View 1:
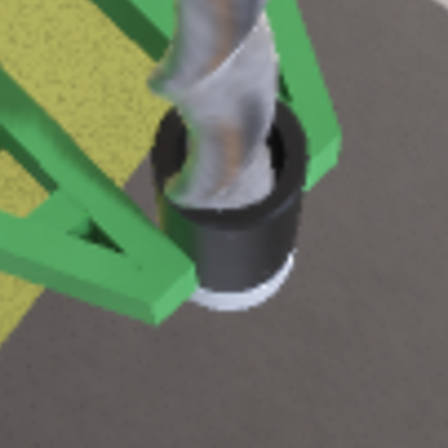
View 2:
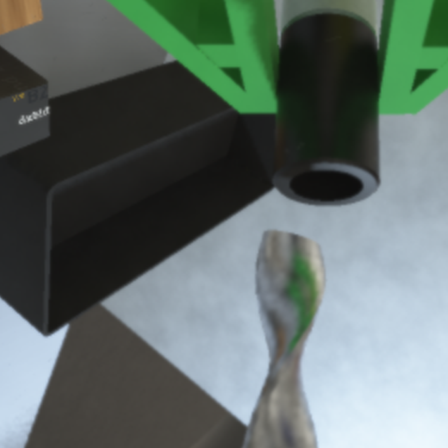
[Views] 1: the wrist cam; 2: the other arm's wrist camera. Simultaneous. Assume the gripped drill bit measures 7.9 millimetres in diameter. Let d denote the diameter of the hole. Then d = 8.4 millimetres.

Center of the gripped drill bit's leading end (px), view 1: [218, 186]
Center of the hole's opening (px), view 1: [230, 153]
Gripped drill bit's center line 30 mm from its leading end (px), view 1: [207, 2]
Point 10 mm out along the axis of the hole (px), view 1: [231, 104]
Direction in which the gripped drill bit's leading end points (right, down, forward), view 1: [0.04, 0.28, 0.96]
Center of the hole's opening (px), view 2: [326, 186]
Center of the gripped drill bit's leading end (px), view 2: [292, 240]
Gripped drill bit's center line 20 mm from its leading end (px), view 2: [282, 426]
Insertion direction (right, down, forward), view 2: [0.01, -0.93, 0.37]
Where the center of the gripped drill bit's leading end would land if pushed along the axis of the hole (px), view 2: [294, 195]
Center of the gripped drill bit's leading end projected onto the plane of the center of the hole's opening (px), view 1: [218, 209]

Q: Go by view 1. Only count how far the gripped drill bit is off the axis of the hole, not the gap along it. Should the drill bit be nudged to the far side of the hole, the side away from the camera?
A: Yes

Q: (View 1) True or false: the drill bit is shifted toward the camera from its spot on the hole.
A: True

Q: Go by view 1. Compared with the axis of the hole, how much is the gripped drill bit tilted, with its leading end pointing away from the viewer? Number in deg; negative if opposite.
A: 0

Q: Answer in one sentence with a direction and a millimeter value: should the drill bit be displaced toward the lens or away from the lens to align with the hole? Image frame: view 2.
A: It should be displaced 2.8 mm toward the lens.

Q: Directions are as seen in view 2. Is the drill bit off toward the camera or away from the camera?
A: away from the camera
